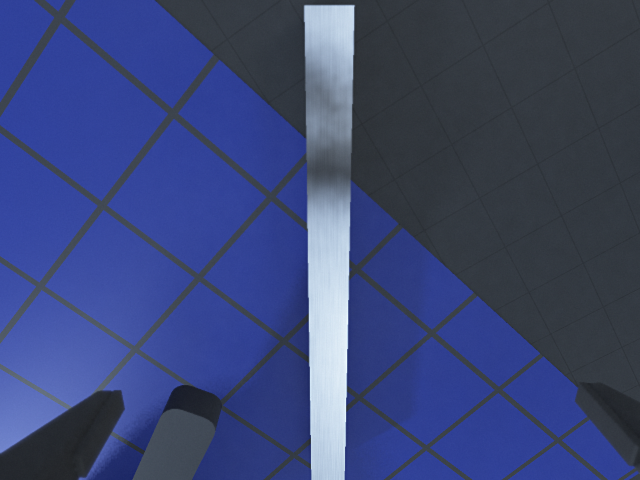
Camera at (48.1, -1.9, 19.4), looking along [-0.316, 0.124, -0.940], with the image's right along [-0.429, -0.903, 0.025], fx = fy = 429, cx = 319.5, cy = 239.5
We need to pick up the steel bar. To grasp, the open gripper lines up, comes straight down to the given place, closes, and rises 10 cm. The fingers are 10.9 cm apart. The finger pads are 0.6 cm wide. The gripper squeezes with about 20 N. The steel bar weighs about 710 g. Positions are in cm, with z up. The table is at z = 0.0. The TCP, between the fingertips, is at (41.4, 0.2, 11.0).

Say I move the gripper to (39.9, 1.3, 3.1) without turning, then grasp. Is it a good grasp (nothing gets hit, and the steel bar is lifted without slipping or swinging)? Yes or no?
No

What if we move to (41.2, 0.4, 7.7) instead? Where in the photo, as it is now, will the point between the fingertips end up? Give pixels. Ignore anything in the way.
(340, 330)

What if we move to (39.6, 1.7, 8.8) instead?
(325, 406)

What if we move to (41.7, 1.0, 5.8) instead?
(314, 297)
